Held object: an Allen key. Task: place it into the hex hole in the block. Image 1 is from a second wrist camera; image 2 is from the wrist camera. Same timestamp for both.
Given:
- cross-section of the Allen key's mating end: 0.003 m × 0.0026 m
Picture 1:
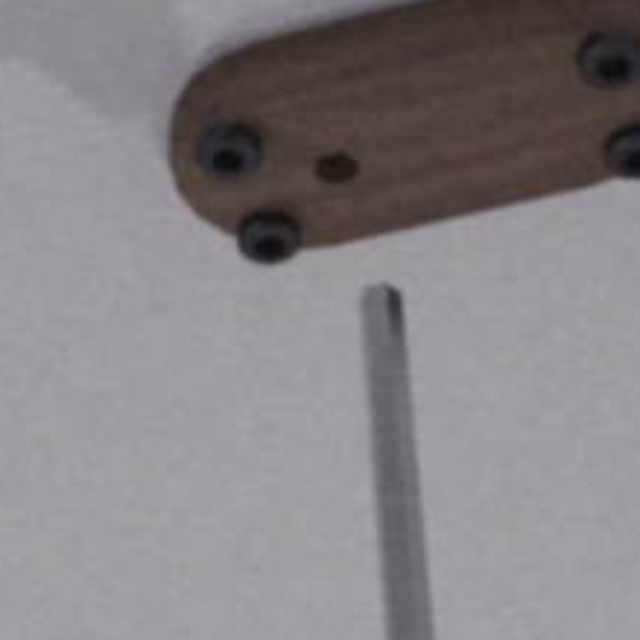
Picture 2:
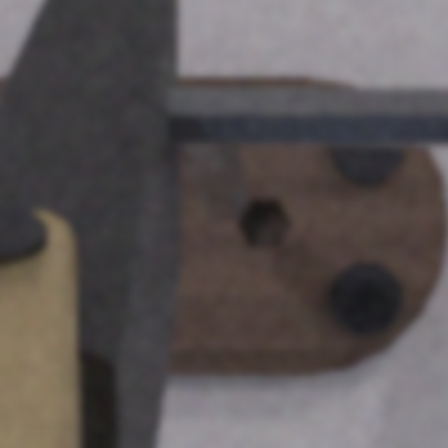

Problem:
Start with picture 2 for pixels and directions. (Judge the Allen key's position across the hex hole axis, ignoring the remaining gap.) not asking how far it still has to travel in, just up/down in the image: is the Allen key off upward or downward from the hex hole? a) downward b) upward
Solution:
b
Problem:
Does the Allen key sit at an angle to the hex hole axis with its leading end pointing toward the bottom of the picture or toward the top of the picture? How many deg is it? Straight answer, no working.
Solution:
1° down
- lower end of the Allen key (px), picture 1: [380, 294]
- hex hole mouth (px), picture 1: [336, 168]
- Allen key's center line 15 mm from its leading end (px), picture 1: [395, 478]
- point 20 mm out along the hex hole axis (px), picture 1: [353, 390]
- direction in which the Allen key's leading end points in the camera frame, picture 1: [-0.04, -0.74, 0.67]
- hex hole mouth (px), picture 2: [264, 224]
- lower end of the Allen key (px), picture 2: [224, 200]
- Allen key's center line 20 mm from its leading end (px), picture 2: [216, 169]
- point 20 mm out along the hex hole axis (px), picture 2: [257, 202]
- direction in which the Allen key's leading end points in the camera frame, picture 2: [-0.01, 0.23, 0.97]
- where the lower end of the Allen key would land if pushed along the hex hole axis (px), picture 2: [230, 213]
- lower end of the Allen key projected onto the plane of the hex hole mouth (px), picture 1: [368, 167]
